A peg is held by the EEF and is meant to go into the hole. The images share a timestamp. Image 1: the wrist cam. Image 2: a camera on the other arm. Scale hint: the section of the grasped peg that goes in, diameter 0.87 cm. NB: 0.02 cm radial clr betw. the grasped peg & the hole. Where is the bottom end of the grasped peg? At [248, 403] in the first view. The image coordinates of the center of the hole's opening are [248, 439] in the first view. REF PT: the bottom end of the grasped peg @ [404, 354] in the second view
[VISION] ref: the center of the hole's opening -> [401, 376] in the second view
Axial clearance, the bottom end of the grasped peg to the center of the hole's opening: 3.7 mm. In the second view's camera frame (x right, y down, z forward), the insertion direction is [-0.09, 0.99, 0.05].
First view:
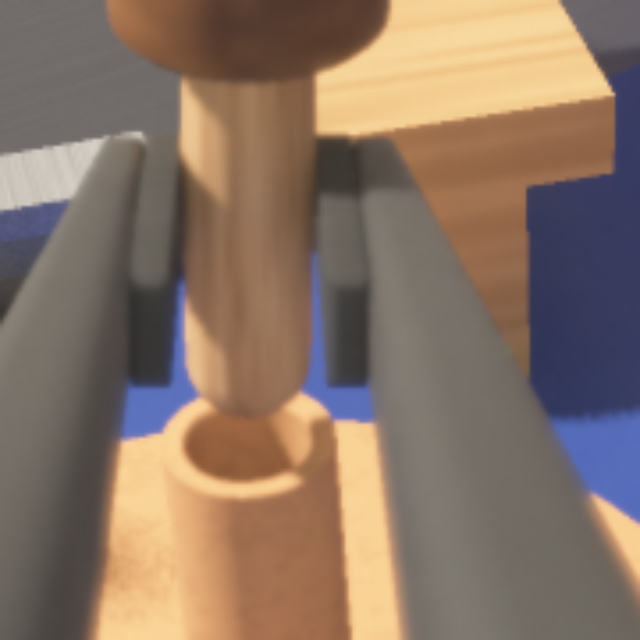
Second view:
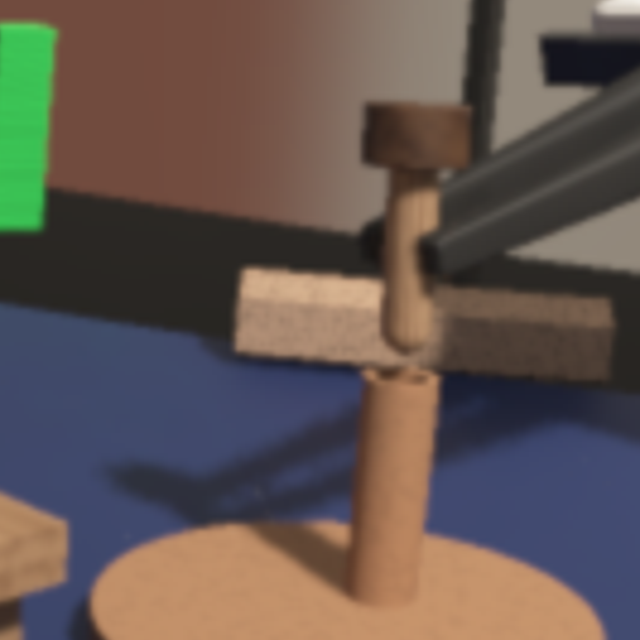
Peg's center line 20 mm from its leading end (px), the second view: [410, 235]
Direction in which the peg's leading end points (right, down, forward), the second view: [-0.05, 1.00, -0.02]

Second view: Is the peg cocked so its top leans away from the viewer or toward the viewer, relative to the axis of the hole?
Away

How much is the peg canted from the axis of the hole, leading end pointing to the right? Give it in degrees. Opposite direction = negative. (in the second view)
2.6

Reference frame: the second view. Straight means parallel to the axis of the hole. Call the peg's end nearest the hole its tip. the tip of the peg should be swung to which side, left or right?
left
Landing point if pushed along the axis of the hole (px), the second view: [402, 375]
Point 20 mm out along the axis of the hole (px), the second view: [412, 259]
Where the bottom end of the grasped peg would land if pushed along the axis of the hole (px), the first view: [253, 444]
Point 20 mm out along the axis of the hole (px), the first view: [224, 205]
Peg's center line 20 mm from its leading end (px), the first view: [248, 165]
